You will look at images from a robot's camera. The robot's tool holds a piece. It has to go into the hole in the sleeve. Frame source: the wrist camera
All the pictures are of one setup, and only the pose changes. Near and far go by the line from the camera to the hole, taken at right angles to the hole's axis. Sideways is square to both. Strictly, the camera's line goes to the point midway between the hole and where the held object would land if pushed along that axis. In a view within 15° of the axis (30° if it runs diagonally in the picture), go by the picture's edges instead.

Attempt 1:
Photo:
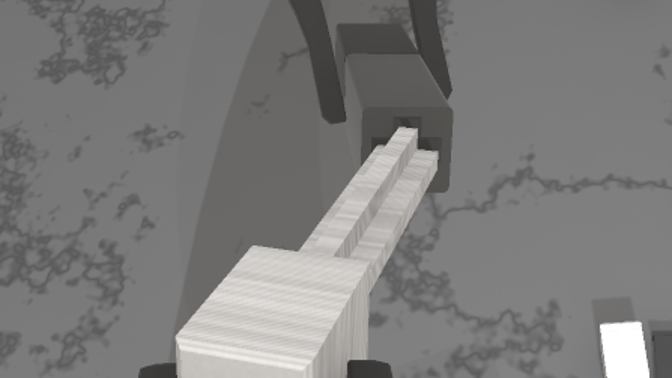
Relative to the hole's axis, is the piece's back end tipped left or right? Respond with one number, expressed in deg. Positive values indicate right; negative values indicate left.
-18.6
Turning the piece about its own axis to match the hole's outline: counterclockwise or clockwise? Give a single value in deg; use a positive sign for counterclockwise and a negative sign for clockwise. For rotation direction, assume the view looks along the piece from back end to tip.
0.0

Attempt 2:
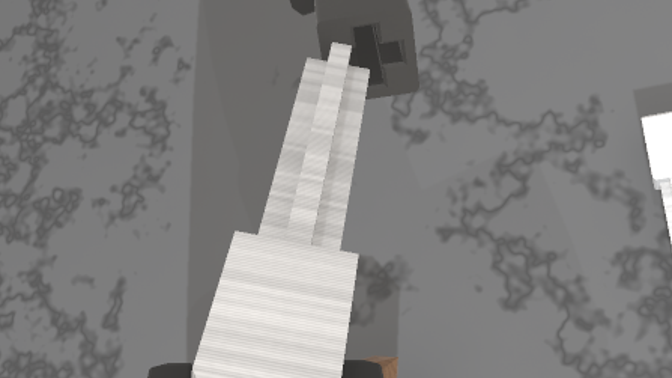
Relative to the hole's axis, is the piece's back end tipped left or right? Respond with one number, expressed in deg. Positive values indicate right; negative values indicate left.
-9.4
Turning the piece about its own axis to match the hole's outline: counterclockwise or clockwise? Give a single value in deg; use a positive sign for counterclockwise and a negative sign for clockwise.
16.6

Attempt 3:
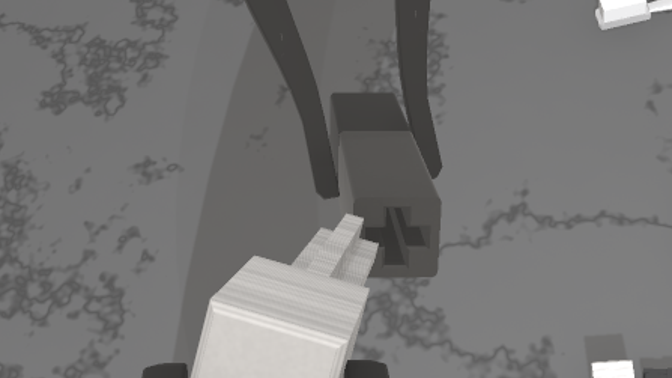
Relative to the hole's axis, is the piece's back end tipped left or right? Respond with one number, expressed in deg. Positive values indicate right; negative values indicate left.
-7.5
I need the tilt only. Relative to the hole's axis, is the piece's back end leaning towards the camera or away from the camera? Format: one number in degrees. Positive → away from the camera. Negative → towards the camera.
-15.6
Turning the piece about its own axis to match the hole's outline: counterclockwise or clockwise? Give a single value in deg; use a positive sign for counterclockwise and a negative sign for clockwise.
13.3
